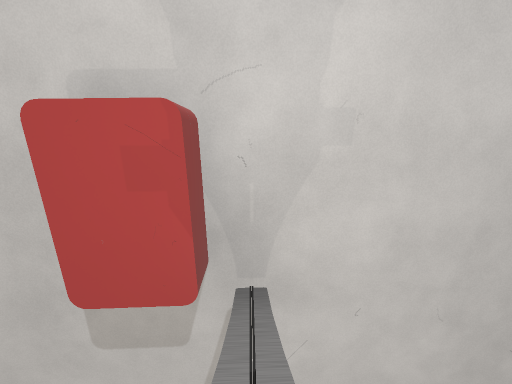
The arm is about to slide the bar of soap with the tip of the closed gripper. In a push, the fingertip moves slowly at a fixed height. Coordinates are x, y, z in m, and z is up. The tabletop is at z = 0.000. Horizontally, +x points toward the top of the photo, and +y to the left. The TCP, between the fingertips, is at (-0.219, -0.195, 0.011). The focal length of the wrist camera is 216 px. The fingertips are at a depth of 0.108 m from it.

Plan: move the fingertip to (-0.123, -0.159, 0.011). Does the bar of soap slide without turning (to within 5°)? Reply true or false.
false
